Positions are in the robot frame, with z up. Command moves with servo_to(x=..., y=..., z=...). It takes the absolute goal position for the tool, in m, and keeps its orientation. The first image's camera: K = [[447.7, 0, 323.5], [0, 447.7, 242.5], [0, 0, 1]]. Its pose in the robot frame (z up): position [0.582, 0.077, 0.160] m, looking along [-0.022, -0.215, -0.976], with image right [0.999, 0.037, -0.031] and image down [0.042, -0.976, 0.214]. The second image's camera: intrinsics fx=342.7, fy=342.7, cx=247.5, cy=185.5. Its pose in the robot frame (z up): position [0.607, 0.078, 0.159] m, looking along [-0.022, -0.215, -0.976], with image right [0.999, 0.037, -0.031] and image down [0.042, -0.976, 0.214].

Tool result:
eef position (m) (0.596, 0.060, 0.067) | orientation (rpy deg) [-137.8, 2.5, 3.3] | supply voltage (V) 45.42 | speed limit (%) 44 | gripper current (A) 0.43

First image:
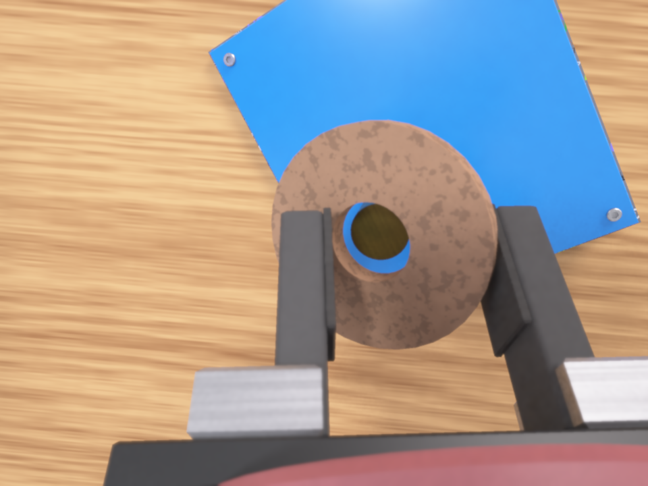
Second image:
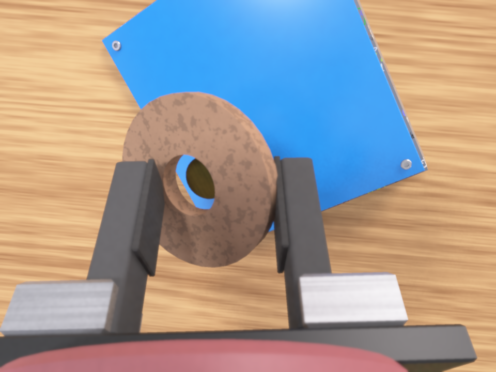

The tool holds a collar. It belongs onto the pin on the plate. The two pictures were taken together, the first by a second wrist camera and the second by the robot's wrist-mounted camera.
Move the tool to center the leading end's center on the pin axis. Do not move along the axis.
servo_to(x=0.595, y=0.059, z=0.067)
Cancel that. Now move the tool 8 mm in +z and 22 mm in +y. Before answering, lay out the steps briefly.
Now at (0.596, 0.060, 0.067)
Move by (0.000, 0.022, 0.008)
x: 0.596 + 0.000 = 0.596
y: 0.060 + 0.022 = 0.082
z: 0.067 + 0.008 = 0.075
=> servo_to(x=0.596, y=0.082, z=0.075)
